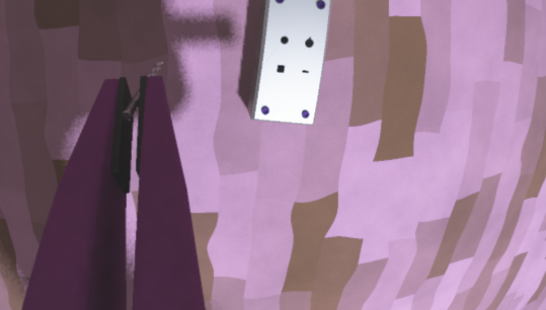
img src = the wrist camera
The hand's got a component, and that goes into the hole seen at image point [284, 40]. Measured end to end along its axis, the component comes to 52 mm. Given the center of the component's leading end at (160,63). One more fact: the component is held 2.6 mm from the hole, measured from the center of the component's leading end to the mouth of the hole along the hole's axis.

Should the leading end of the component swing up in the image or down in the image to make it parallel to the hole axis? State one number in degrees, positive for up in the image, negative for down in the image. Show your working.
Leading end at (160,63)
50 mm back along its center line: (128,113)
If it were straight, that would be at (132,88)
The difference has a component of 25.5 px down in the image
At about 3.39 px/mm, that's 25.5 / 3.39 = 7.5 mm
Its rear end leans asin(7.5 / 50) = 9° that way, so its leading end points up in the image
So: -9
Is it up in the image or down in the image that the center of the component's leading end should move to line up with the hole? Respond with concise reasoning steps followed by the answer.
Leading end at (160,63), hole at (284,40)
Gap along the axis ≈ 2.6 mm
Pushed straight in, it lands at (161,62)
Its miss has a component of 24.6 px down in the image
Scale that way ≈ 2.35 px/mm
Offset = 24.6 / 2.35 = 10.5 mm
So: Up
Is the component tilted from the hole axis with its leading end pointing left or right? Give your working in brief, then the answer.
Leading end at (160,63)
50 mm back along its center line: (128,113)
If it were straight, that would be at (132,88)
The difference has a component of 5.6 px left
At about 3.4 px/mm, that's 5.6 / 3.4 = 1.6 mm
Its rear end leans asin(1.6 / 50) = 2° that way, so its leading end points right
So: Right
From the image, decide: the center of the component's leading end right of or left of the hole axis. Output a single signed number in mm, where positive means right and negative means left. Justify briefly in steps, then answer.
Leading end at (160,63), hole at (284,40)
Gap along the axis ≈ 2.6 mm
Pushed straight in, it lands at (161,62)
Its miss has a component of 124.5 px left
Scale that way ≈ 2.36 px/mm
Offset = 124.5 / 2.36 = 52.8 mm
So: -52.8
